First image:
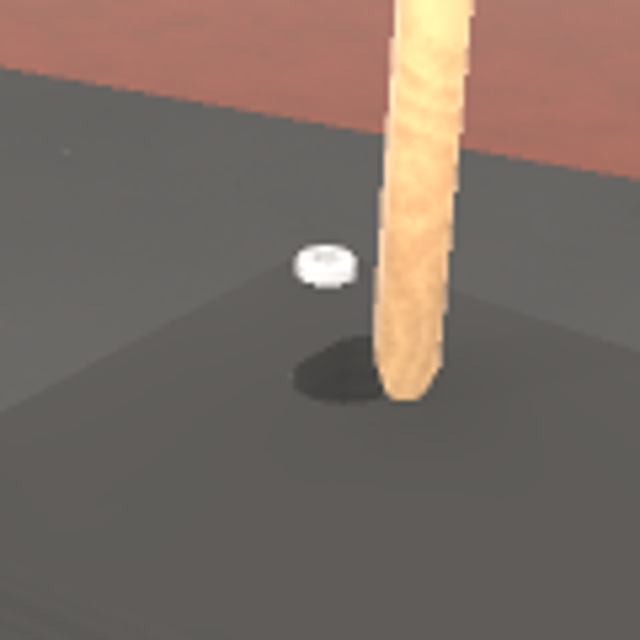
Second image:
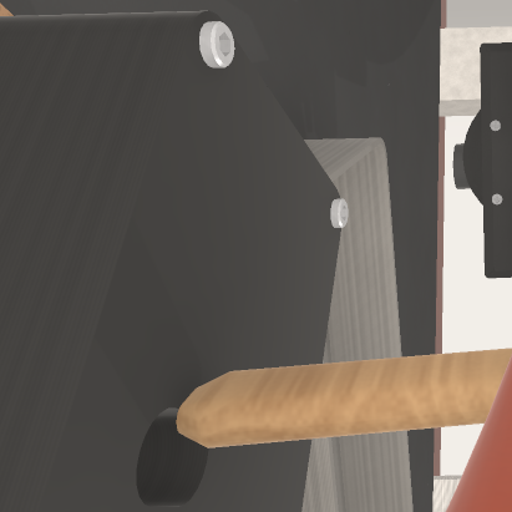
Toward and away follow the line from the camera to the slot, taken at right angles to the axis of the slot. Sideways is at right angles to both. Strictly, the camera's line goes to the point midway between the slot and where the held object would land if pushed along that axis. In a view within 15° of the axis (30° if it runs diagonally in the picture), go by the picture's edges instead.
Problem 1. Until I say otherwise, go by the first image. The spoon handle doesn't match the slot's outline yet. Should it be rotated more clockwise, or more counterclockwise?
It should be rotated more clockwise.
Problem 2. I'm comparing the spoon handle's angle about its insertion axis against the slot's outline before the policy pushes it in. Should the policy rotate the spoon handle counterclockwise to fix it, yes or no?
No.
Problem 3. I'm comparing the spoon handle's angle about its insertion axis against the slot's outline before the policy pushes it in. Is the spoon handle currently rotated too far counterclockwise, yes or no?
Yes.
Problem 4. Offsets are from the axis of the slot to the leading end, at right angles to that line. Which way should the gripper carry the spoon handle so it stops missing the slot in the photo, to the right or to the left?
It should carry it to the left.
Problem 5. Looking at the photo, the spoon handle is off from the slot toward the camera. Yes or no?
Yes
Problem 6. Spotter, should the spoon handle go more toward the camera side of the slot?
No
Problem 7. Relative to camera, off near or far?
Near
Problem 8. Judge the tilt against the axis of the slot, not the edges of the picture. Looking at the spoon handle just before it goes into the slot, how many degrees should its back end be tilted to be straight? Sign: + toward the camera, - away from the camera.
-4°
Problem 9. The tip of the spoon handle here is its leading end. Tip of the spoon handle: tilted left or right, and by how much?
Left by 2°
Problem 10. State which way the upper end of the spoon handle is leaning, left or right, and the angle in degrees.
Right, 2 degrees
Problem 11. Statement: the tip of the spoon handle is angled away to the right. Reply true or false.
false
